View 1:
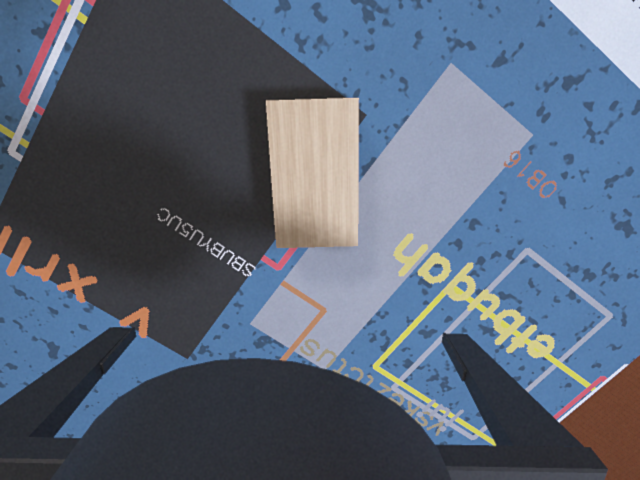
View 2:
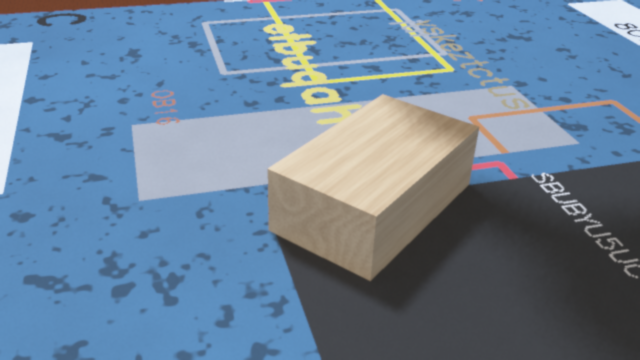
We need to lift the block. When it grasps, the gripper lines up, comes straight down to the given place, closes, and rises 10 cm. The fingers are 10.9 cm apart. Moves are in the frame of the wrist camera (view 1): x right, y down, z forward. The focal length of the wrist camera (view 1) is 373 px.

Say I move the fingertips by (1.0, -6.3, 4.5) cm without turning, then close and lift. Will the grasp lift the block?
Yes.

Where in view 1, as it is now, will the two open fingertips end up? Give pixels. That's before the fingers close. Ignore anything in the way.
(204, 176) and (432, 181)
